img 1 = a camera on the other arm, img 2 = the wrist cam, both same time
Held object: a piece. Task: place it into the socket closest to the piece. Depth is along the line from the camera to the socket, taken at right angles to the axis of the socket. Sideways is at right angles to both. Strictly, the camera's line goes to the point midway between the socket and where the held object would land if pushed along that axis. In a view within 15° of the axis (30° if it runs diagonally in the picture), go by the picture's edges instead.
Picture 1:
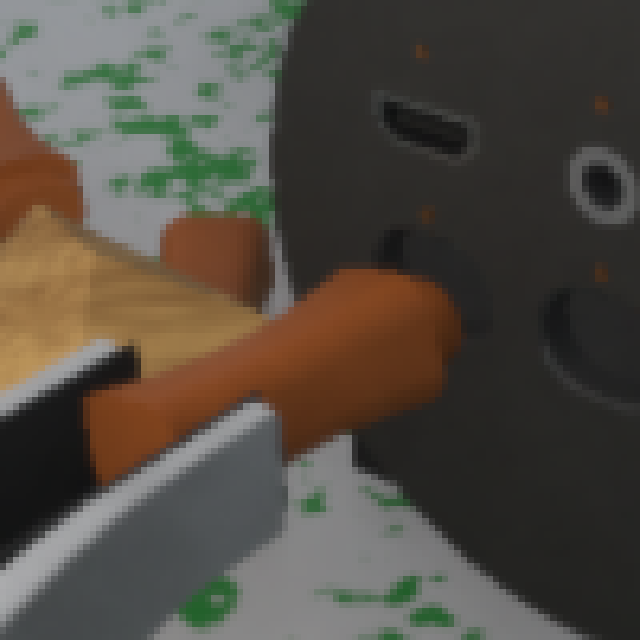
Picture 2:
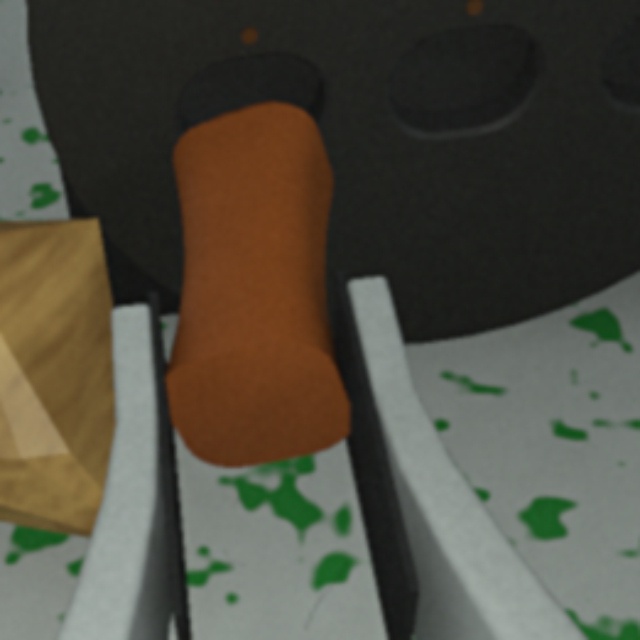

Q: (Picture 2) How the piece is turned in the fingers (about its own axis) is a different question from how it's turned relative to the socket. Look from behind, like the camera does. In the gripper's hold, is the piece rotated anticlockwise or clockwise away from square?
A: It's rotated anticlockwise by 15 degrees.
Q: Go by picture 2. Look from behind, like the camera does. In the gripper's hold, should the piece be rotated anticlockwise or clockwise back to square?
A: It should be rotated clockwise by 15 degrees.
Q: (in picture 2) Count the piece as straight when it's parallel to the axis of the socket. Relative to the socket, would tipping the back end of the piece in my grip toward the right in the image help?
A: Yes
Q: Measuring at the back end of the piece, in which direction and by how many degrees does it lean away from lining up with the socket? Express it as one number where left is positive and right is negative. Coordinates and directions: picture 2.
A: +6°
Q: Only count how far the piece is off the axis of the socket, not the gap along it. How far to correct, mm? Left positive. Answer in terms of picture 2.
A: -1 mm
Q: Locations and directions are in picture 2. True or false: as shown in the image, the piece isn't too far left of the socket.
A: False
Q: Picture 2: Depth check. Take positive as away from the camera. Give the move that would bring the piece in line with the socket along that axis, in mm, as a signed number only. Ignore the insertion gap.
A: -4
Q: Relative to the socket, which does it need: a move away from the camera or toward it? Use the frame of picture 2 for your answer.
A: toward
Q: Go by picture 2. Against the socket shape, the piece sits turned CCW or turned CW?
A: CCW
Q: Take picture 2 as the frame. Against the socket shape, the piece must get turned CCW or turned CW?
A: CW
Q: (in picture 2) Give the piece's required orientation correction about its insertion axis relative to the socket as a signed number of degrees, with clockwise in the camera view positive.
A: 15°
